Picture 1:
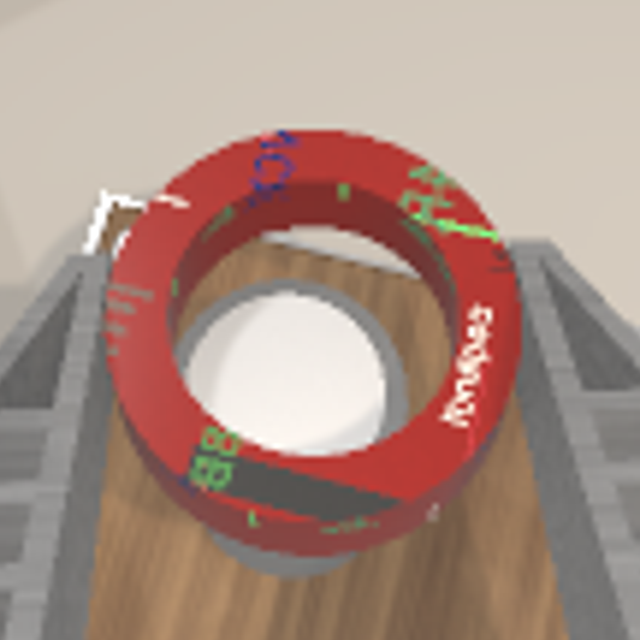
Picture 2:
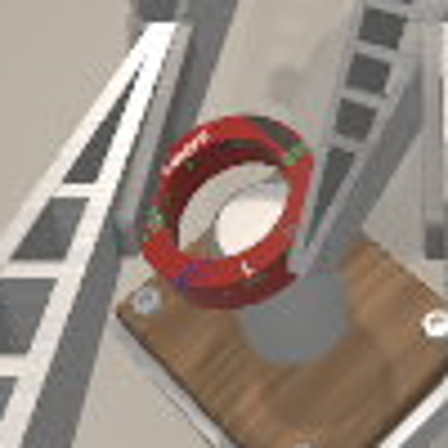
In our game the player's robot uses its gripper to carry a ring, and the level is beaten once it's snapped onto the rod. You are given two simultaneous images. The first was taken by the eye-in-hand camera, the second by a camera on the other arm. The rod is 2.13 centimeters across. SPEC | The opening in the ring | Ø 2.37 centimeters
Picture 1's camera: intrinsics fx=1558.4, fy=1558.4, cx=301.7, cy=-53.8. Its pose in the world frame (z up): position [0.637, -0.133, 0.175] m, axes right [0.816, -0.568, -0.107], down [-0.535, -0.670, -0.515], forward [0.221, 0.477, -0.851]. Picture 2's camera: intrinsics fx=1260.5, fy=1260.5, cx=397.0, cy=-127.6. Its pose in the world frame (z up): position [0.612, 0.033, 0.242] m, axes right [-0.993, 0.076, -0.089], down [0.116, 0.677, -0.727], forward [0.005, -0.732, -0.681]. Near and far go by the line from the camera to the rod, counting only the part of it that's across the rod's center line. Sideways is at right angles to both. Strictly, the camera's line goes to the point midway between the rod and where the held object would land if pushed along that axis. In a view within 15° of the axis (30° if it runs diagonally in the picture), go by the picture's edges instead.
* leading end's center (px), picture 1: (312, 353)
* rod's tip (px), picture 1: (284, 392)
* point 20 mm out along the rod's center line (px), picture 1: (276, 325)
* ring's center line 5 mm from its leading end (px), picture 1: (312, 329)
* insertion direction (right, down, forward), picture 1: [0.02, 0.50, 0.87]
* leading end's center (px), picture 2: (240, 221)
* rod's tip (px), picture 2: (262, 221)
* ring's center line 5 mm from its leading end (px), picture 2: (231, 207)
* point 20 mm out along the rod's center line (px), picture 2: (237, 153)
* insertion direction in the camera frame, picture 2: [0.15, 0.76, 0.63]
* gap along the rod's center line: 2.2 mm
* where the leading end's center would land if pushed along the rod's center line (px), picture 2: (243, 228)
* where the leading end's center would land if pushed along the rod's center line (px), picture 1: (312, 360)
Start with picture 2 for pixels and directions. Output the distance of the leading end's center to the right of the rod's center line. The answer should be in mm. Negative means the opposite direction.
-3.7
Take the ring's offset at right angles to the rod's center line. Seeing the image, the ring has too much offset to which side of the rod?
The left
